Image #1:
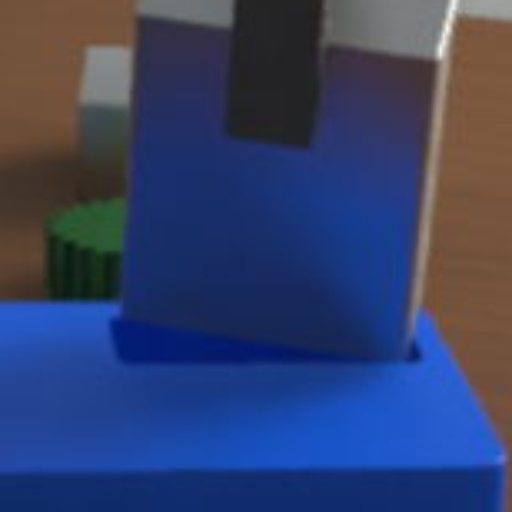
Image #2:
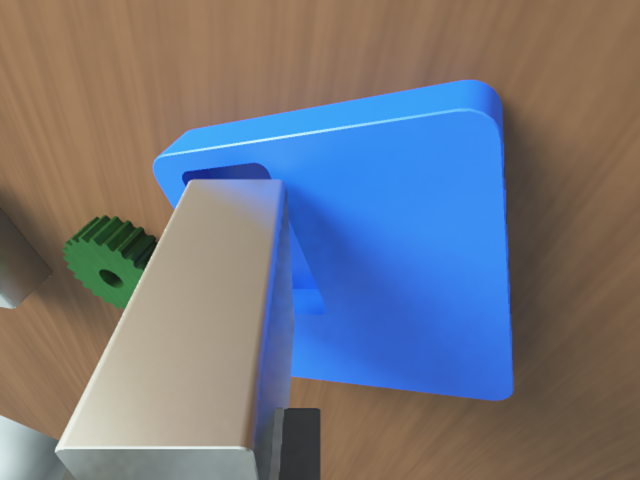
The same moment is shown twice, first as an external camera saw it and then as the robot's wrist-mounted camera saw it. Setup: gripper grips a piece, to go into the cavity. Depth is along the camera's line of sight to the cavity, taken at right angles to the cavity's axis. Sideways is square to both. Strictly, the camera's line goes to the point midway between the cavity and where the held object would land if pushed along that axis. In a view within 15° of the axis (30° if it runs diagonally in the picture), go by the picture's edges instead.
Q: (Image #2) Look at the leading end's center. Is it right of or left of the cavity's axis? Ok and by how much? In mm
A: 1.0 mm left
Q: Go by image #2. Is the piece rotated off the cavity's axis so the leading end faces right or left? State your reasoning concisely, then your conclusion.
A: Leading end at (248, 262)
50 mm back along its center line: (212, 433)
If it were straight, that would be at (142, 431)
The difference has a component of 58.8 px right
At about 5.11 px/mm, that's 58.8 / 5.11 = 11.5 mm
Its rear end leans asin(11.5 / 50) = 13° that way, so its leading end points left
=> left
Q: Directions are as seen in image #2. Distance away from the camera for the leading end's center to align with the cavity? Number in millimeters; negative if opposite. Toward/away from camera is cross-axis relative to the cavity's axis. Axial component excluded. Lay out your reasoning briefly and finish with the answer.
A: Image #2: leading end at (248, 262), cavity at (259, 249)
Image #1: leading end at (272, 304), cavity at (263, 339)
Let g be the gap along the axis, d the offset away from image #2's camera, and s the offset to the right in image #2
s ≈ -1.0 mm
In image #2 it looks 4.7 mm out along the axis: 0.77 g + 0.64 d = 4.7
In image #1 it looks 1.3 mm across the axis (right is positive): -0.8 d - 0.6 s = 1.3
Solving: g = 6.8 mm, d = -0.9 mm
=> 0.9
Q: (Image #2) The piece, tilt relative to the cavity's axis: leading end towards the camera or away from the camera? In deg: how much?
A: 13° away
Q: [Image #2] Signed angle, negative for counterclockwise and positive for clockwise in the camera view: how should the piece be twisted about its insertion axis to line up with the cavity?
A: -17°
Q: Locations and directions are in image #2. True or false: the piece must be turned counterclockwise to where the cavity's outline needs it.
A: True
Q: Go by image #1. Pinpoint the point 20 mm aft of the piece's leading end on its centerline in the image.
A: (279, 216)
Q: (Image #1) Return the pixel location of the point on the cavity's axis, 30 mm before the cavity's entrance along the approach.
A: (270, 184)
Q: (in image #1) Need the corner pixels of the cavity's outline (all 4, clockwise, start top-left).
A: (105, 316), (400, 315), (426, 362), (118, 364)
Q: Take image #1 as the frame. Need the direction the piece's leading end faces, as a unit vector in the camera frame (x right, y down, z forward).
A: [-0.07, 0.80, 0.59]
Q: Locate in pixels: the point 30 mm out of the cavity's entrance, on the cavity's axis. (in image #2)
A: (210, 329)
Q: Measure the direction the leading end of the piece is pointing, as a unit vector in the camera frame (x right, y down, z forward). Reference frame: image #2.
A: [0.00, -0.61, 0.79]
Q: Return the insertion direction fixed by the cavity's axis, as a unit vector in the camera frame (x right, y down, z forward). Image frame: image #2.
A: [0.30, -0.64, 0.70]
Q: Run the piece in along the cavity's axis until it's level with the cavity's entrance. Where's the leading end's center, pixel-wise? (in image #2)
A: (258, 246)
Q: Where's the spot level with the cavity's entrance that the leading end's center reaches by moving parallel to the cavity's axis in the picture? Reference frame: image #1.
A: (270, 339)
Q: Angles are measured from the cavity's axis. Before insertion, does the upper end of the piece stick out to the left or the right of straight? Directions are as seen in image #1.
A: right
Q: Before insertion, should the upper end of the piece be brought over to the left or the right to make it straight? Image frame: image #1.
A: left
